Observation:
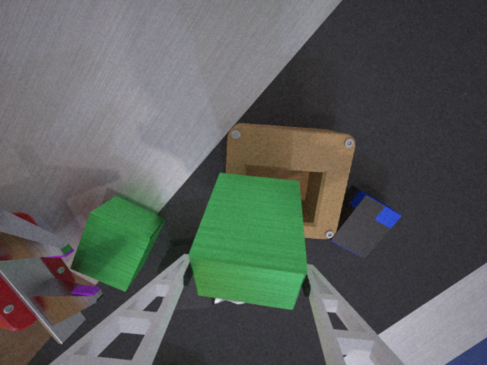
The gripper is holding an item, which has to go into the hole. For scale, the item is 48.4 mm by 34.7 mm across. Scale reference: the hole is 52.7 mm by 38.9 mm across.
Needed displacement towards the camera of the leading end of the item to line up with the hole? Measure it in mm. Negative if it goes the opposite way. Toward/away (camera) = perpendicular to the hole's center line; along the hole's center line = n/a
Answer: -8.3

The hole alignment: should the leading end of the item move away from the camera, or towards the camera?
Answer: Away

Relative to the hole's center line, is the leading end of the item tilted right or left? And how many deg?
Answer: 12° right

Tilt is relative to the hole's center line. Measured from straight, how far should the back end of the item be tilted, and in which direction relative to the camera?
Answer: 18°, toward the camera

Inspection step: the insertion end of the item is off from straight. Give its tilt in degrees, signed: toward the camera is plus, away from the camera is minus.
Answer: 18°
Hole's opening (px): (281, 196)
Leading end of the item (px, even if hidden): (257, 196)
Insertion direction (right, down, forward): [0.02, -0.30, 0.95]
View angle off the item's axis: 42°
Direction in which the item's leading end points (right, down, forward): [0.14, -0.62, 0.78]
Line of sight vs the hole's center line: 23°
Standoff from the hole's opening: 10.0 mm
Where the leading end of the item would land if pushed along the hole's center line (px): (256, 191)
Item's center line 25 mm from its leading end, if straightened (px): (259, 213)
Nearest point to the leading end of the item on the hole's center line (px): (283, 202)
